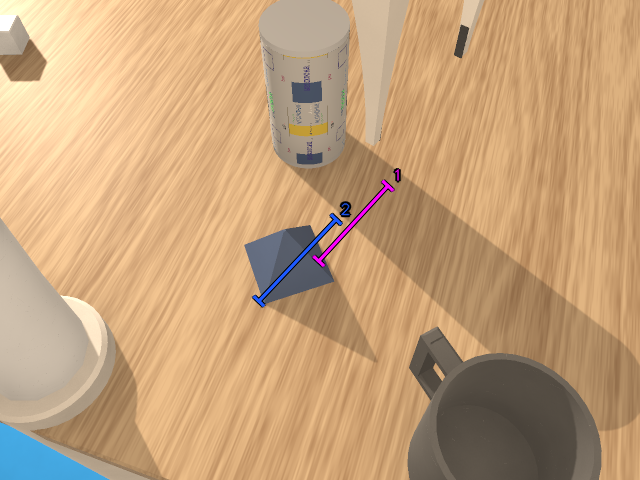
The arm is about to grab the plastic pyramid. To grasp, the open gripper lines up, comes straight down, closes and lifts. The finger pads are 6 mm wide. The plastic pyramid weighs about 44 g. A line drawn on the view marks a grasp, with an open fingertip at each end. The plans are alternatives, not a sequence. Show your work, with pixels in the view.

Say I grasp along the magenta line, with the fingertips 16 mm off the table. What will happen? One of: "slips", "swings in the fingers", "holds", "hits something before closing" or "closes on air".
Open fingertips: [318, 261] and [387, 185]
Way in: a finger hits the plastic pyramid at [313, 260].
Answer: hits something before closing

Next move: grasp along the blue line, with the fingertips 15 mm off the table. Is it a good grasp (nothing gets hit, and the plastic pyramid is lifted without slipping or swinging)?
Open fingertips: [258, 301] and [336, 219]
Way in: clear.
The fingers overlap it by 21 mm from their tips.
They meet a corner or a slope.
That's too steep for friction to hold.
Answer: No
